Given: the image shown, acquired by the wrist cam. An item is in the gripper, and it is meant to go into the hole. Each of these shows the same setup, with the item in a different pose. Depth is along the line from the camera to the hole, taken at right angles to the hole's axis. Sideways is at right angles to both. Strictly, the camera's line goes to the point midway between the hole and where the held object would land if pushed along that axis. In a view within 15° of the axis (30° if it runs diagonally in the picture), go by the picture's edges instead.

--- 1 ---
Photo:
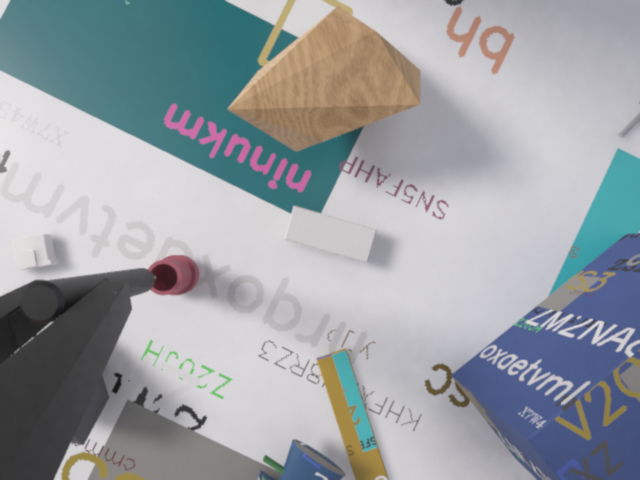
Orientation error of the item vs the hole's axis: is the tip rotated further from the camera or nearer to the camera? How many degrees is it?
2° further
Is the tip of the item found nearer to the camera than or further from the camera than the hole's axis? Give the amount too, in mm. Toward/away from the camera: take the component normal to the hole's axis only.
3.4 mm further

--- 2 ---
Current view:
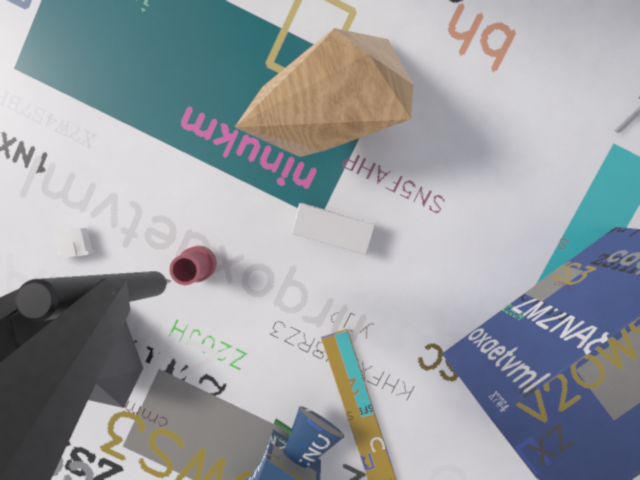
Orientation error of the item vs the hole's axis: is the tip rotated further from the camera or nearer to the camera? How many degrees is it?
4° further
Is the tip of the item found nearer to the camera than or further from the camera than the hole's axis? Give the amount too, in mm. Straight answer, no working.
2.4 mm nearer

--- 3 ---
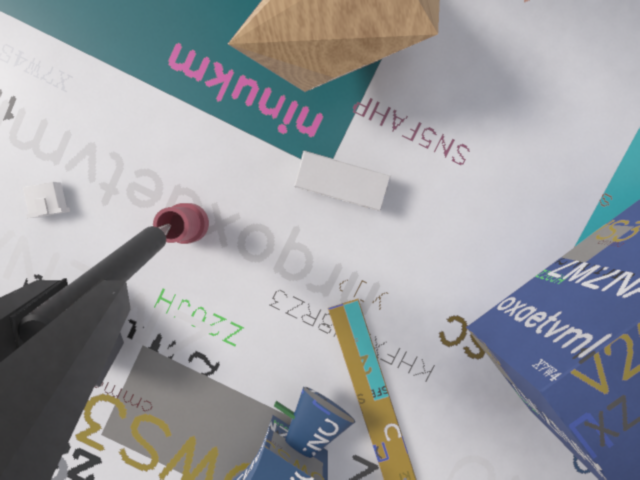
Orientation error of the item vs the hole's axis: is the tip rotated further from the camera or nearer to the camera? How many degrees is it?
2° nearer
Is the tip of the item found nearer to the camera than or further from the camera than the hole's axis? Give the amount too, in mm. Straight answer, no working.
0.0 mm
